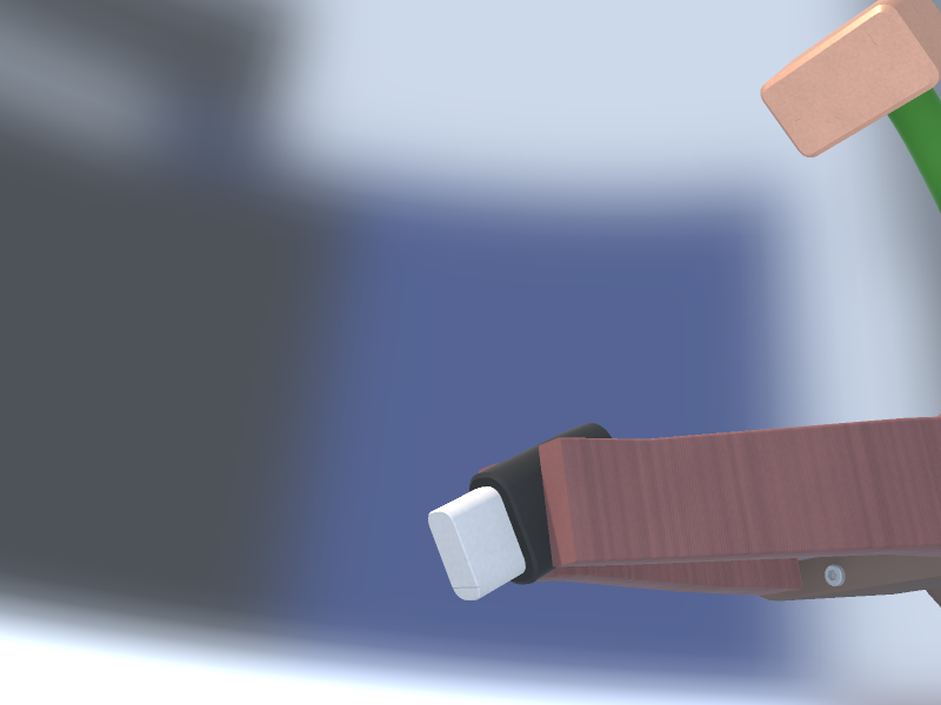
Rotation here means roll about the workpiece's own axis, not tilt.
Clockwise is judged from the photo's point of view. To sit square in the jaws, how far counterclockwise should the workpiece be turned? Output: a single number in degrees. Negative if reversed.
7.1

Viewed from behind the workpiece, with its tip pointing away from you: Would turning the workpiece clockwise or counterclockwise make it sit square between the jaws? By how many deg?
7.1 degrees clockwise

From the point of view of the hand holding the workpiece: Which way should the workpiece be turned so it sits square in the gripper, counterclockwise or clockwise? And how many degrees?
7.1 degrees clockwise

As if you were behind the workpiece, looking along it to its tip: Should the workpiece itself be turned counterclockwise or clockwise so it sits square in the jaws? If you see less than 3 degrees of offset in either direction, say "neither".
clockwise
